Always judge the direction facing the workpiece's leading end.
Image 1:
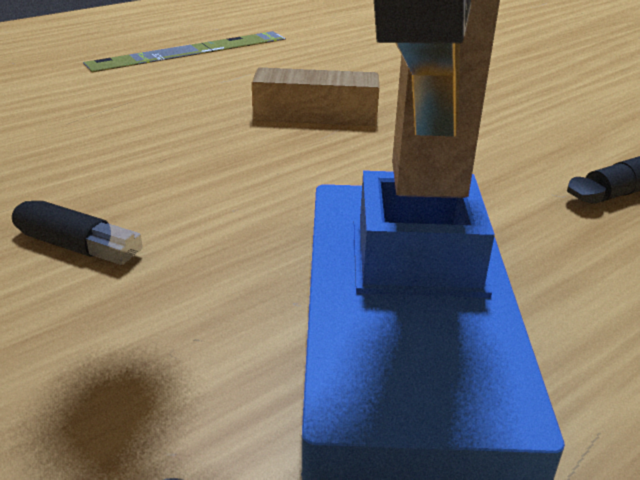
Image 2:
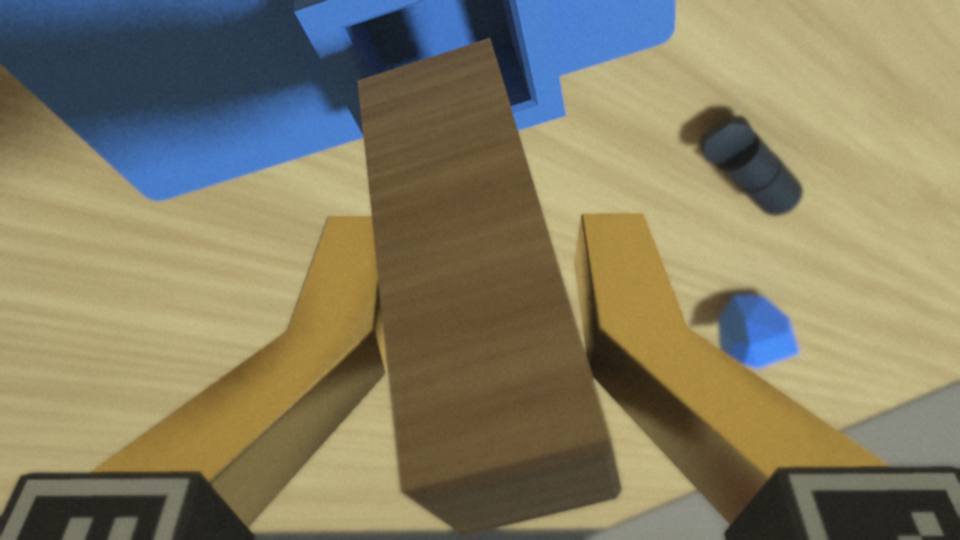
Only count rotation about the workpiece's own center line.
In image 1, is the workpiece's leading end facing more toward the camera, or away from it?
Away

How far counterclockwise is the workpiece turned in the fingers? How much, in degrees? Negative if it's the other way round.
-13
